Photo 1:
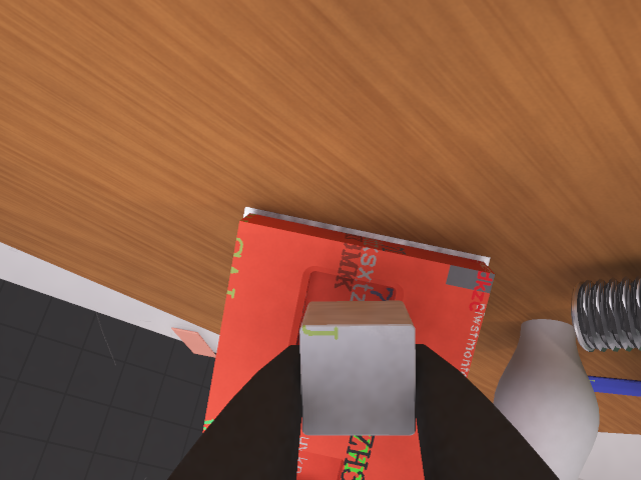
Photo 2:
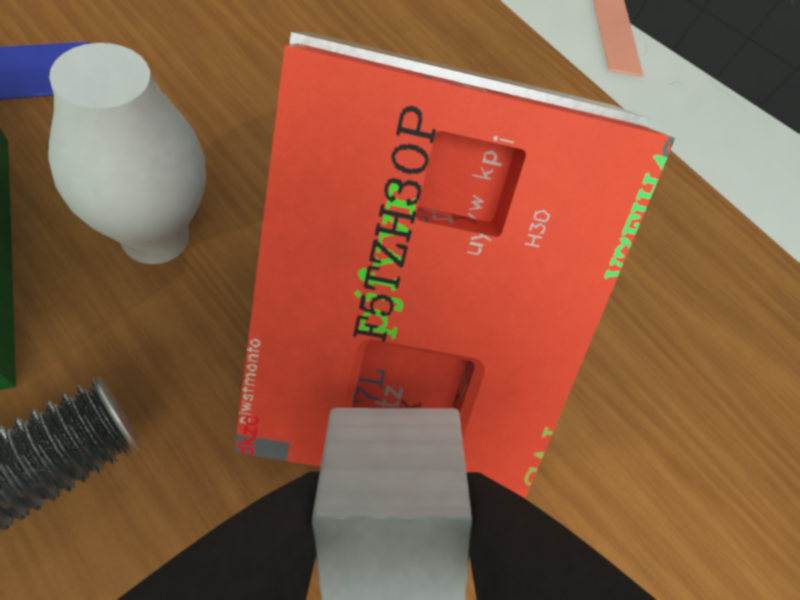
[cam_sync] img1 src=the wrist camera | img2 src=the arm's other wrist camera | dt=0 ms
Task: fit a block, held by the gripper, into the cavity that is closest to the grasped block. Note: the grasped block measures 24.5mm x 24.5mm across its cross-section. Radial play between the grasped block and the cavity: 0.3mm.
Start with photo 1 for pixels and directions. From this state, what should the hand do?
Swing the block's back end 5.3° away from the camera, pivoting on its leading end. Turn it 12.8° clockwise, as seen from its back end. Shift the block 3.4 mm left. Then guide it straight in.

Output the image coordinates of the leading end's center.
(356, 347)

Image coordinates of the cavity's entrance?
(344, 322)

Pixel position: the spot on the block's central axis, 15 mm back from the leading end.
(357, 366)

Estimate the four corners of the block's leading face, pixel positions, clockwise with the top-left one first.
(307, 301), (404, 300), (404, 394), (309, 394)

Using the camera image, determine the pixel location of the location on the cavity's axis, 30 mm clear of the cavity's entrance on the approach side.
(341, 364)

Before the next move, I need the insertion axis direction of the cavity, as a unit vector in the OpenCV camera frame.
[0.07, -0.19, 0.98]

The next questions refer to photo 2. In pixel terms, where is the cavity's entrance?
(409, 402)

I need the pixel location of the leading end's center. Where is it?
(395, 454)

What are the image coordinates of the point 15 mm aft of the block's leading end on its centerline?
(393, 517)

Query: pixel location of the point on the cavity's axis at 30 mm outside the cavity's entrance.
(414, 500)

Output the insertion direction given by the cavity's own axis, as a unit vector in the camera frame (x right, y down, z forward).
[-0.01, -0.43, 0.90]

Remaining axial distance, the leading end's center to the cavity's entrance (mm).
18.2 mm

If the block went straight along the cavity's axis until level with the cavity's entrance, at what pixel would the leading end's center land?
(394, 400)

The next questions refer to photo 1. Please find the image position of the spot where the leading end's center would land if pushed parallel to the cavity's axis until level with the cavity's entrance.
(356, 324)
